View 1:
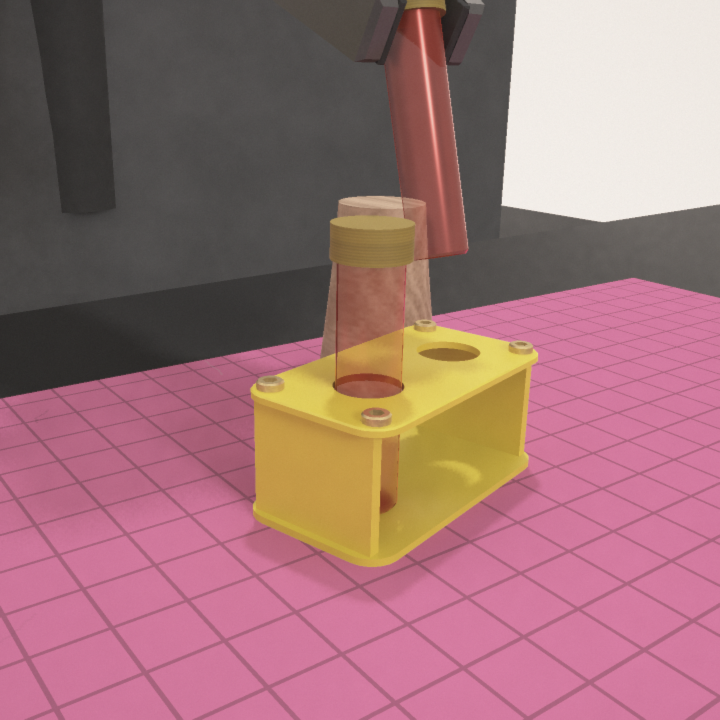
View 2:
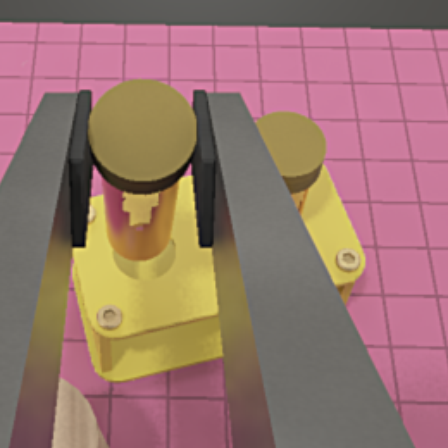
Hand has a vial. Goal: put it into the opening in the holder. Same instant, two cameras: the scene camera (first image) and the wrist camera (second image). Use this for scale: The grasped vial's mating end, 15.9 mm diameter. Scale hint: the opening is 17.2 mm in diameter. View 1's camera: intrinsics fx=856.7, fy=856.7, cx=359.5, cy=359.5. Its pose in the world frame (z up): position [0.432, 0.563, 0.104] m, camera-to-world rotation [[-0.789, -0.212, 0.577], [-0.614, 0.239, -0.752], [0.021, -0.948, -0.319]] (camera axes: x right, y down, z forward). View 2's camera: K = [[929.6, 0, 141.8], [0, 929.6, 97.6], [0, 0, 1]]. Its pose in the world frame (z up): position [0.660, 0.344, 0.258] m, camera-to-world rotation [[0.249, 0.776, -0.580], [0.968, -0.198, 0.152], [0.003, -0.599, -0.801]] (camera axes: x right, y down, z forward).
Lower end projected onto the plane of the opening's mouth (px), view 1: [434, 343]
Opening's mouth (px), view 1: [448, 351]
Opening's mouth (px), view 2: [144, 251]
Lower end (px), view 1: [439, 256]
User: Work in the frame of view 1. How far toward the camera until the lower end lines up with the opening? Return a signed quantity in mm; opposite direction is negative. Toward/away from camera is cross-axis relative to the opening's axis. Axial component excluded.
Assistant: 6.0
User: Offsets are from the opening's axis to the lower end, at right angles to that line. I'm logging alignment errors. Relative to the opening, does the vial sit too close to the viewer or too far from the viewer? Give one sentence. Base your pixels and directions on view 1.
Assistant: It sits too far from the viewer.
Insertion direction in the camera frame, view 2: [0.00, 0.60, 0.80]
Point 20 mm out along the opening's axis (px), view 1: [452, 278]
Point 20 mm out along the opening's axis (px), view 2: [144, 214]
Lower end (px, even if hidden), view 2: [138, 230]
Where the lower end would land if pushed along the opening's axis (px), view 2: [138, 274]
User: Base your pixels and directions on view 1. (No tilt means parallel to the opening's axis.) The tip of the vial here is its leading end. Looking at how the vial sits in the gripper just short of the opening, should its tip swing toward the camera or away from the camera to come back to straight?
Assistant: Its tip should swing 10° away from the camera.
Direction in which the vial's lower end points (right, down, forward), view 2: [-0.01, 0.38, 0.92]
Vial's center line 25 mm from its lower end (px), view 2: [140, 201]
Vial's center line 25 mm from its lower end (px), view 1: [427, 162]
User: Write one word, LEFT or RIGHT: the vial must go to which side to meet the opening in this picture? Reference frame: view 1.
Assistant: RIGHT
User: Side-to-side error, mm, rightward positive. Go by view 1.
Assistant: -3.8 mm
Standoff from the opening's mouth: 24.4 mm
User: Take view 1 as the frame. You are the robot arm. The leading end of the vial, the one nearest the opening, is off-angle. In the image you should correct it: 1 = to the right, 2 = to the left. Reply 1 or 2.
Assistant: 2
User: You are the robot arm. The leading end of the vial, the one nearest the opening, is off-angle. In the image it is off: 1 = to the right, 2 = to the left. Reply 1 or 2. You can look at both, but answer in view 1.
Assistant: 1
